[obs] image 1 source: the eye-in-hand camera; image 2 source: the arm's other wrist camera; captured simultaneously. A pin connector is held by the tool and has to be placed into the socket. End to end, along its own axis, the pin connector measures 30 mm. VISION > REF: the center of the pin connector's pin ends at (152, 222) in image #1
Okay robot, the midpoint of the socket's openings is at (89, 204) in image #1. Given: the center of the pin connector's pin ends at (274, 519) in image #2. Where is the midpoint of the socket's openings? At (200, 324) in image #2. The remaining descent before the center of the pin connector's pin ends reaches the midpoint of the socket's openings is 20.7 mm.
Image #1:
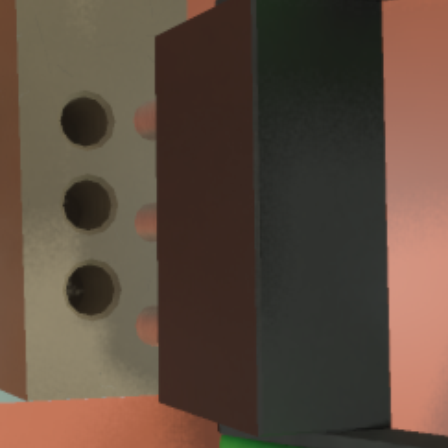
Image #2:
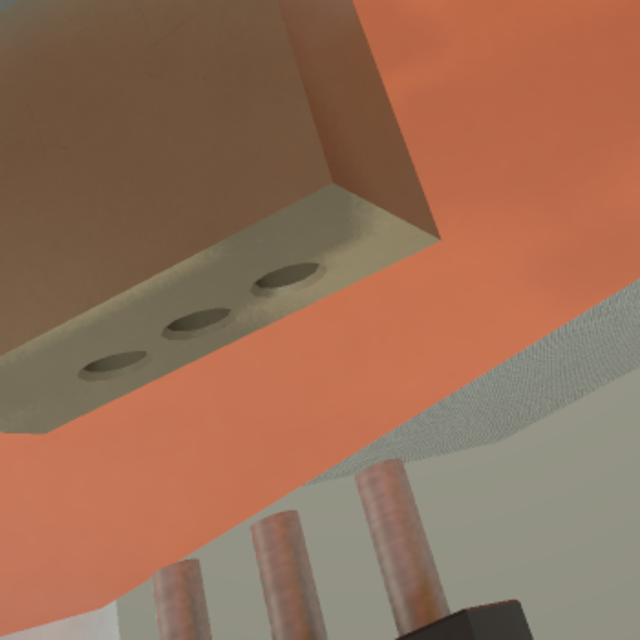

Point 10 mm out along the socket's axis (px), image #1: (116, 197)
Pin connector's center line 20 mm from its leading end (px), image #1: (253, 215)
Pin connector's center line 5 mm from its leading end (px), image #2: (287, 579)
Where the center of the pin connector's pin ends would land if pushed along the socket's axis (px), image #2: (230, 309)
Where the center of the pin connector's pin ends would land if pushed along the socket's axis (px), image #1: (89, 233)
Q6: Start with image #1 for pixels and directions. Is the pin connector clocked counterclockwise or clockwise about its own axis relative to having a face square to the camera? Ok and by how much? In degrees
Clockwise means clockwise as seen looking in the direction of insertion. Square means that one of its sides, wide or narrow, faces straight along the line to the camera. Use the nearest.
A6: 4° clockwise
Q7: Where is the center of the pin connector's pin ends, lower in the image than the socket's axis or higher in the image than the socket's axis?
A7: Lower
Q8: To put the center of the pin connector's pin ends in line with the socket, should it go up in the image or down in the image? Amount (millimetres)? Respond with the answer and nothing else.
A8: 4.0 mm up
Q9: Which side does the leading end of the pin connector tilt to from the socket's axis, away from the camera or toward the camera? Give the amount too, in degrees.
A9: 2° toward
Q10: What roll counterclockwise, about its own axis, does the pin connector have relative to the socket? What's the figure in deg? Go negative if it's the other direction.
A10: -1
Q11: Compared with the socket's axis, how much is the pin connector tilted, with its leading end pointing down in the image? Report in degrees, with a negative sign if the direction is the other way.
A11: -3
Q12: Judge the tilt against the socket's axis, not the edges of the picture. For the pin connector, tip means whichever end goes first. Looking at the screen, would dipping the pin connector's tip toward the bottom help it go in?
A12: Yes
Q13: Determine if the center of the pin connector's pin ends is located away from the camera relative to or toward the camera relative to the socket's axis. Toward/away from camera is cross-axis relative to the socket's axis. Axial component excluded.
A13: Toward
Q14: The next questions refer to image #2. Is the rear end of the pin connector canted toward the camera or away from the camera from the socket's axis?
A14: Toward
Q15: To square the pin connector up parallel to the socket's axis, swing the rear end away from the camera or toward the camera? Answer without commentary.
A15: Away
